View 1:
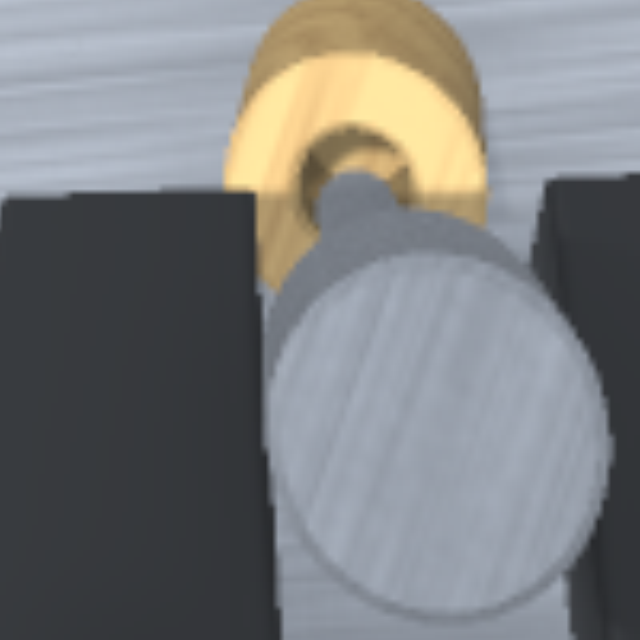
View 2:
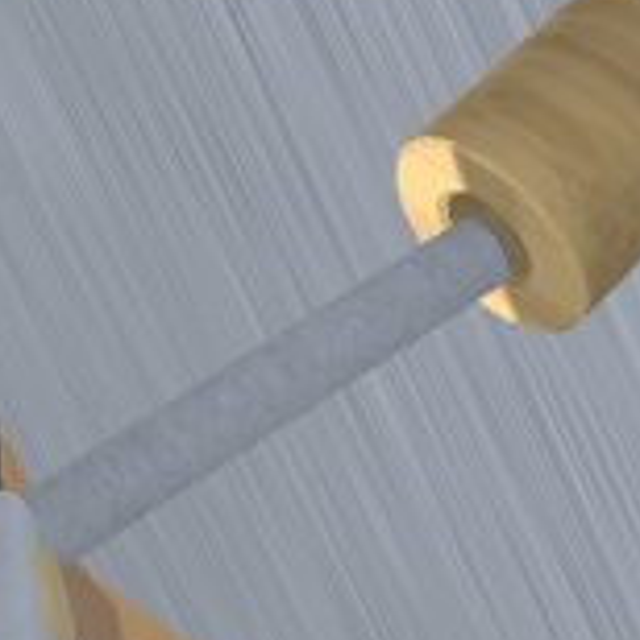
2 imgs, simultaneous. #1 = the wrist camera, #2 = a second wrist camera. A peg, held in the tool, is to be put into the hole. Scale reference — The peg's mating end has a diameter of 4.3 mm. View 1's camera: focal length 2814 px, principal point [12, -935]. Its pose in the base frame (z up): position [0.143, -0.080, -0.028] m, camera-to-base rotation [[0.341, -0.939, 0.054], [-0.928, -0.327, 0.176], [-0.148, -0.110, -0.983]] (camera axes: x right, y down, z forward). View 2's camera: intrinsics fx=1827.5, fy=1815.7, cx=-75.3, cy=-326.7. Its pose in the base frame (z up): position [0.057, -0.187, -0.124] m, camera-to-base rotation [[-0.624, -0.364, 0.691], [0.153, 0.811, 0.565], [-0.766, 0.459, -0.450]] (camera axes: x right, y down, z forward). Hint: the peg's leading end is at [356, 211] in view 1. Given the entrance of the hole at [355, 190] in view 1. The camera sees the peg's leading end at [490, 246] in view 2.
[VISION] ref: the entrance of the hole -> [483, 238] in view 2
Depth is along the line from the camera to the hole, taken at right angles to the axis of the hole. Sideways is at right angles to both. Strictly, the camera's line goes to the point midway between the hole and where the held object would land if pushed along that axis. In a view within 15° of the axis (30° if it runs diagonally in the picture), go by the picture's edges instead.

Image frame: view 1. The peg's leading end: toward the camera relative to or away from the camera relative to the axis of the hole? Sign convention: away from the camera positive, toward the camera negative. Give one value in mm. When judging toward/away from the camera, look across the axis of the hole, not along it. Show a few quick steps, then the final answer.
View 1: tip at [356, 211], hole at [355, 190]
View 2: tip at [490, 246], hole at [483, 238]
Let g be the gap along the axis, d the offset away from view 1's camera, and s the offset to the right in view 1
s ≈ 0.2 mm
In view 1 it looks 1.0 mm out along the axis: 0.27 g + 0.96 d = 1.0
In view 2 it looks 0.0 mm out along the axis: 0.87 g - 0.3 d - 0.39 s = 0.0
Solving: g = 0.4 mm, d = 0.9 mm
=> +0.9
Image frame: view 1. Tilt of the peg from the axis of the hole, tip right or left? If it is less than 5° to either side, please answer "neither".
neither
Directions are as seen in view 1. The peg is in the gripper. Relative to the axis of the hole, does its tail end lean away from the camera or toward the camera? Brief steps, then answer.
If it were straight, the peg would be seen about 16° from end-on
It's seen about 8° from end-on
Its tail end leans 16 - 8 = 8° toward the camera, so its tip points away from the camera
=> toward
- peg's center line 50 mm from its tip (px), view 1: [425, 401]
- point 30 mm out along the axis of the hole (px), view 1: [335, 389]
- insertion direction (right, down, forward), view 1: [0.15, 0.11, 0.98]
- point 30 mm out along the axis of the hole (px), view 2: [132, 570]
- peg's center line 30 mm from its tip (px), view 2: [78, 507]
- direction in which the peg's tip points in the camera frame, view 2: [0.86, -0.37, 0.34]
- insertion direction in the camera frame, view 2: [0.77, -0.46, 0.45]
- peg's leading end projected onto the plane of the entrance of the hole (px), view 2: [495, 242]
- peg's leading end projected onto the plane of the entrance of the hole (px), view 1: [356, 208]
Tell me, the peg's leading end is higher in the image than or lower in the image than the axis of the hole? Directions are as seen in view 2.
lower
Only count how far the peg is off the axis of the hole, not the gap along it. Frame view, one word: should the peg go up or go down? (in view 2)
up
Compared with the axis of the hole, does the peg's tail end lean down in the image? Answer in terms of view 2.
no
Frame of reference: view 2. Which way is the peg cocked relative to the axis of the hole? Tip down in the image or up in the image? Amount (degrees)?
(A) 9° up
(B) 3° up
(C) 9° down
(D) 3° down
C
